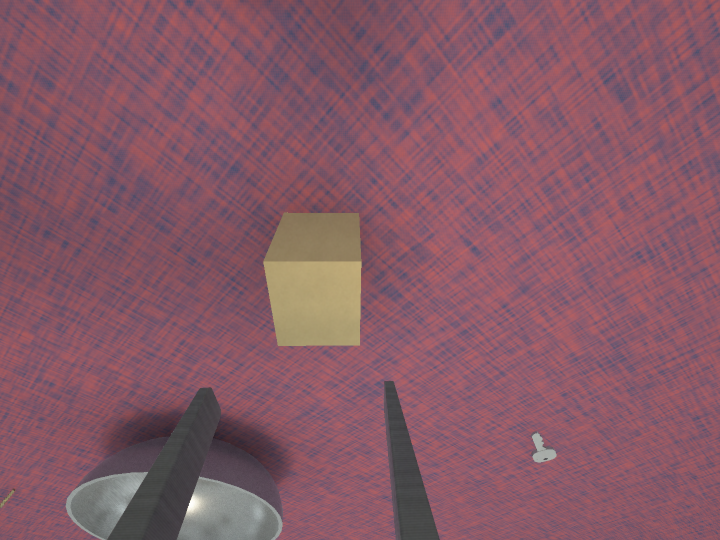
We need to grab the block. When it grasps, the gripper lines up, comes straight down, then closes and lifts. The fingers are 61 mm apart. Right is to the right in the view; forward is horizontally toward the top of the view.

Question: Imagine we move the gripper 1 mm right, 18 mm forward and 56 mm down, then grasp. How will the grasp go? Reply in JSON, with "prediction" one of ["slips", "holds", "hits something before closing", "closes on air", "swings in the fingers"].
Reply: {"prediction": "holds"}

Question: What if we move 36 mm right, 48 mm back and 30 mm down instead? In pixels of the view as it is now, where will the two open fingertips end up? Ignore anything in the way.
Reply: (327, 403) and (444, 399)

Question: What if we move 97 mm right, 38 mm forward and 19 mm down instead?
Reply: (487, 280) and (659, 274)

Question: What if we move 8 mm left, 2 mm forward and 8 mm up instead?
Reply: (183, 415) and (362, 409)

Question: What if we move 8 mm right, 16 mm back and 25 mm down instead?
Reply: (261, 371) and (394, 366)
